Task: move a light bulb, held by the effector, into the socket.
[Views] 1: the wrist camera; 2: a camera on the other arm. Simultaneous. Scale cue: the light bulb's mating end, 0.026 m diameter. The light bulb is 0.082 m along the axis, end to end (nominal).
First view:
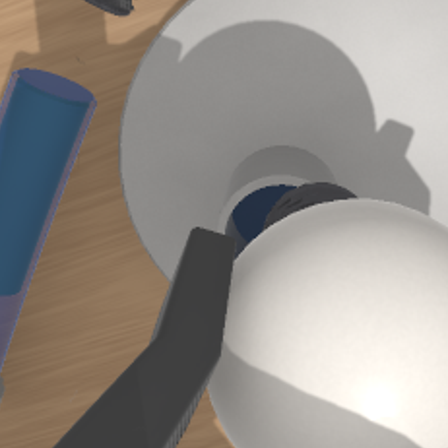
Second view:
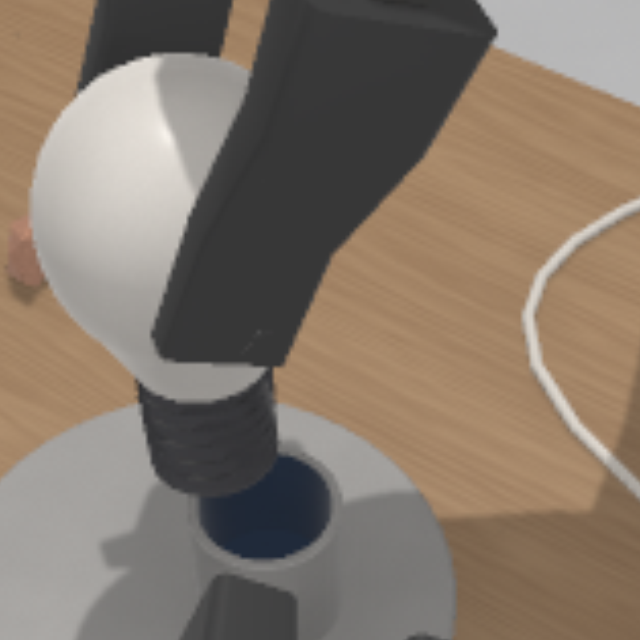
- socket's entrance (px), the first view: (281, 239)
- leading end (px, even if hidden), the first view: (318, 235)
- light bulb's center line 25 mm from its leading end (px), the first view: (332, 278)
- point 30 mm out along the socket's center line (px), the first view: (279, 286)
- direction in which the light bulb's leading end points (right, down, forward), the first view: [-0.14, -0.44, 0.89]
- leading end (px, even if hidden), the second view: (214, 452)
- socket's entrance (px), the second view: (264, 505)
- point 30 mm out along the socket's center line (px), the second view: (258, 405)
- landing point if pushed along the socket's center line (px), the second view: (218, 492)
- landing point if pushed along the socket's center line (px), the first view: (316, 218)

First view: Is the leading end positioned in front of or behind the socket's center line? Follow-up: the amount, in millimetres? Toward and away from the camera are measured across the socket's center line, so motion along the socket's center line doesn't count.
5.0 mm in front

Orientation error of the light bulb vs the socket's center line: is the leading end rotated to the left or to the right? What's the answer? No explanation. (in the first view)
left

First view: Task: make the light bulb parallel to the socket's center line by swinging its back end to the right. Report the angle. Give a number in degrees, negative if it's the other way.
-5.0

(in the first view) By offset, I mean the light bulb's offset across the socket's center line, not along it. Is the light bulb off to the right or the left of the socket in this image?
The right

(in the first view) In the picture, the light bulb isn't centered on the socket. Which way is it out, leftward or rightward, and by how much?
Rightward, 8.6 mm

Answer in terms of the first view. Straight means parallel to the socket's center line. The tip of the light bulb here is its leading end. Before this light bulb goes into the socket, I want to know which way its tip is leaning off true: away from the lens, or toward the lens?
Toward the lens

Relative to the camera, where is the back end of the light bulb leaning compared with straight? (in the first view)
Away from the camera
